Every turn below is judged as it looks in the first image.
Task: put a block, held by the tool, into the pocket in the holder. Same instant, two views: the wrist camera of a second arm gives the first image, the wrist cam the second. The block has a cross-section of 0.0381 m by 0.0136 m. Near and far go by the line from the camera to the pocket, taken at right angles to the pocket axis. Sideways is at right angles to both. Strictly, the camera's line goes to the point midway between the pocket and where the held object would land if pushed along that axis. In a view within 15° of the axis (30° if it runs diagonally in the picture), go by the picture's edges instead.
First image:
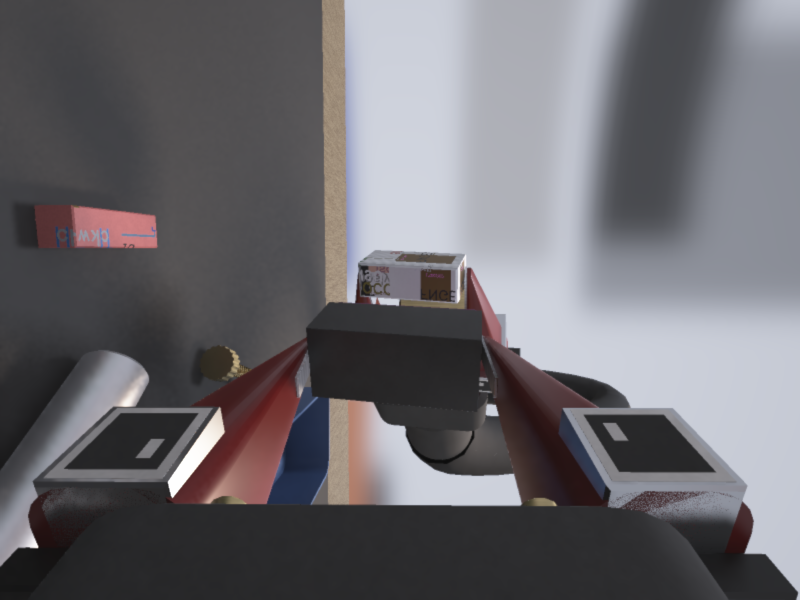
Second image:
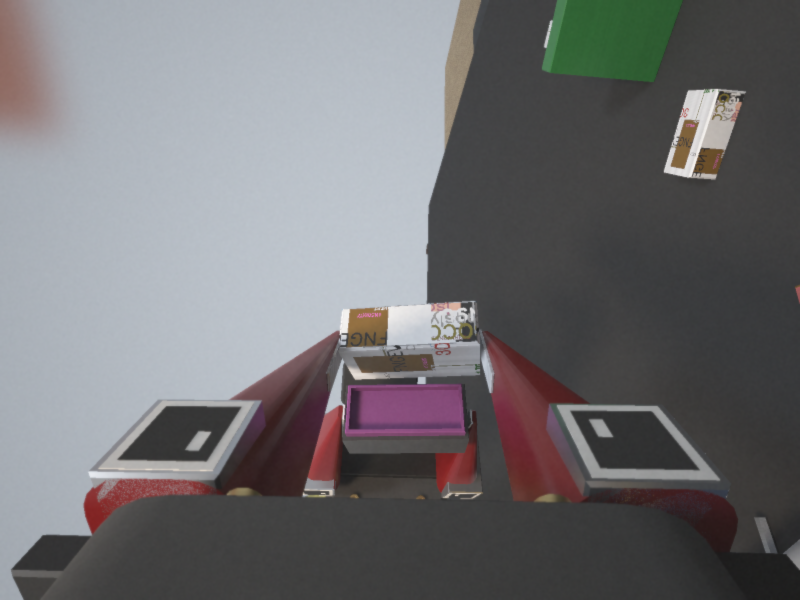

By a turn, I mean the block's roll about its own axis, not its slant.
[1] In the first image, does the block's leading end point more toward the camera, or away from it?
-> toward
